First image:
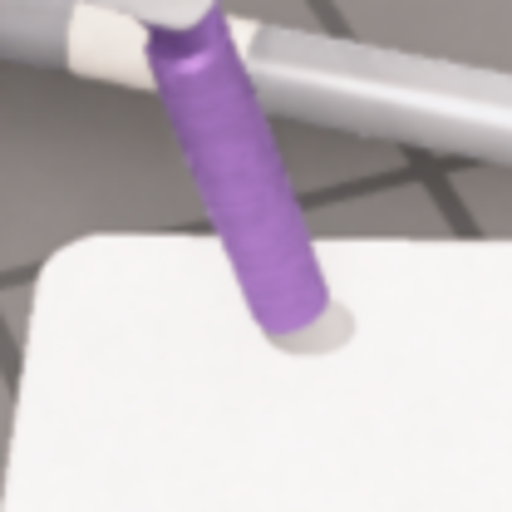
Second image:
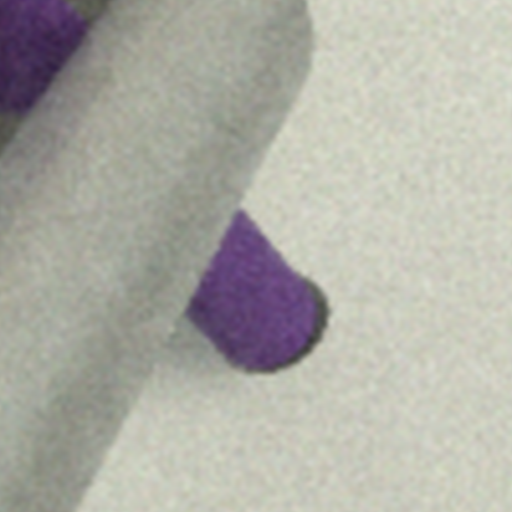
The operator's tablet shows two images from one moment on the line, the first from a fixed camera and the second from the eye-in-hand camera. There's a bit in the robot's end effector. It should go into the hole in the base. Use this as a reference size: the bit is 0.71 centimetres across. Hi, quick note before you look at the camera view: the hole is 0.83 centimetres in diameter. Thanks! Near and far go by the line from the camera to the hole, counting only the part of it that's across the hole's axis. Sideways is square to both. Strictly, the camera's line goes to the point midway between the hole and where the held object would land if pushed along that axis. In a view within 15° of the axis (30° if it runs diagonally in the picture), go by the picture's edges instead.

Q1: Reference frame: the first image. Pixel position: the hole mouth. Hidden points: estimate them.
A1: [309, 325]

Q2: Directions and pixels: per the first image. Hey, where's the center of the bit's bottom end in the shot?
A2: [291, 306]

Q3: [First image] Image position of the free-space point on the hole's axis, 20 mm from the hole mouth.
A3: [304, 140]

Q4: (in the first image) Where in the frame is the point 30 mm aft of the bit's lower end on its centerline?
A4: [194, 58]

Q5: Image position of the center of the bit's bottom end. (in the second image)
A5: [265, 320]

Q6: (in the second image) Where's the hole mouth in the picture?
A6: [270, 322]

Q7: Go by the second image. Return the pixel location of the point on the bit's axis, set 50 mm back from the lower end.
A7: [36, 69]

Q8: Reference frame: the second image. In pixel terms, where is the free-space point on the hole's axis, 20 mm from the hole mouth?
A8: [187, 167]

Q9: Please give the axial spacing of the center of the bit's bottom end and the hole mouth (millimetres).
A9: 3 mm

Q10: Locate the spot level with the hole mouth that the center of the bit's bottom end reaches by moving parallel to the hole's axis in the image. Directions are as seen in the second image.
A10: [277, 342]

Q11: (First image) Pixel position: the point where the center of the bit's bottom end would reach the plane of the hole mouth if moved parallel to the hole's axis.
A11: [292, 334]

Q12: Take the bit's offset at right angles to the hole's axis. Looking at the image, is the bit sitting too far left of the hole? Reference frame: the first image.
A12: Yes

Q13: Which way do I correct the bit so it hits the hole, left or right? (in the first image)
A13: right

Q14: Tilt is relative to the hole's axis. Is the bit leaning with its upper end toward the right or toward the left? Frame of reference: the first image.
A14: Its upper end is leaning toward the left.

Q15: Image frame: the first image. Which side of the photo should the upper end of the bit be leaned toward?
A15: The right.

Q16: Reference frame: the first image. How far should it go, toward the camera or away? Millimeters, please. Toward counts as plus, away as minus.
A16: -1 mm

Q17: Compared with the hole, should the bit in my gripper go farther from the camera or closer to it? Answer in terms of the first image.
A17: It should go farther from the camera.

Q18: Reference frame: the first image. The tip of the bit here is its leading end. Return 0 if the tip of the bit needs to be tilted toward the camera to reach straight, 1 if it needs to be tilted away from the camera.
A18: 0

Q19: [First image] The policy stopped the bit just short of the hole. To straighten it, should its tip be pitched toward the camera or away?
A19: Its tip should be pitched toward the camera.
